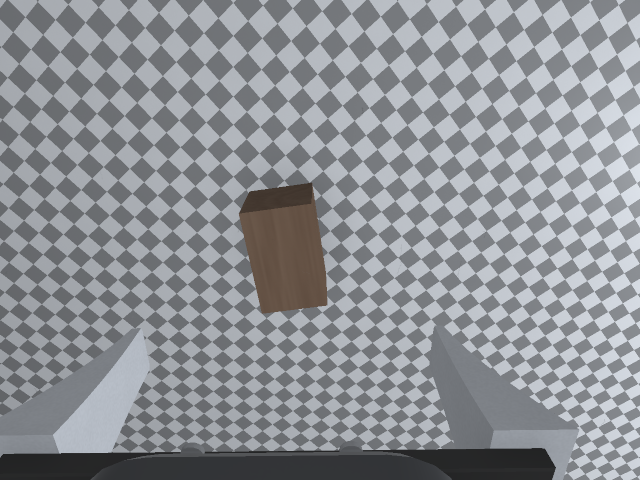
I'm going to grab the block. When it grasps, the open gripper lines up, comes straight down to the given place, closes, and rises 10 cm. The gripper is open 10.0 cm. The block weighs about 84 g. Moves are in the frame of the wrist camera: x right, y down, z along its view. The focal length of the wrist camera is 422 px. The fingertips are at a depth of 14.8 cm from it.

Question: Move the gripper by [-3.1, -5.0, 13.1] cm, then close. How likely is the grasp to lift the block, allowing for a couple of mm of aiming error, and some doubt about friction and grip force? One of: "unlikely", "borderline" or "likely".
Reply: likely
